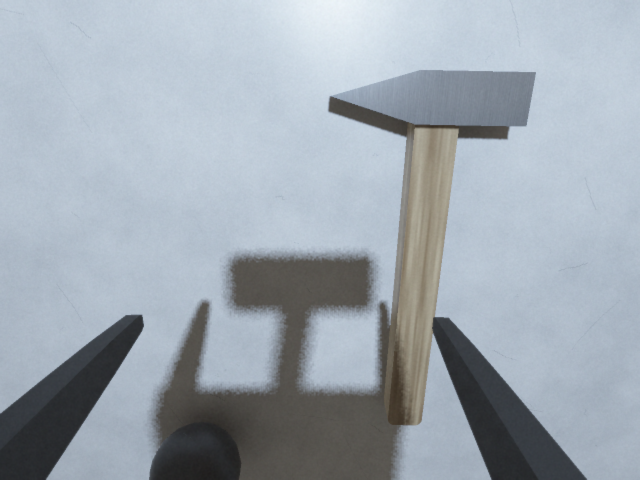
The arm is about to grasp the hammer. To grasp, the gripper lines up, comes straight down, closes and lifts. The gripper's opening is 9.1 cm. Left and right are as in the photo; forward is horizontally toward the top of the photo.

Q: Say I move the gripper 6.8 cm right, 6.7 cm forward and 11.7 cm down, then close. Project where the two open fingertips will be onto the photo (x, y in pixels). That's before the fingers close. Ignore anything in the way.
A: [344, 95] and [514, 96]

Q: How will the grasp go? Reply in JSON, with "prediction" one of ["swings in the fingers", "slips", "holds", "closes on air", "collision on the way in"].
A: {"prediction": "collision on the way in"}
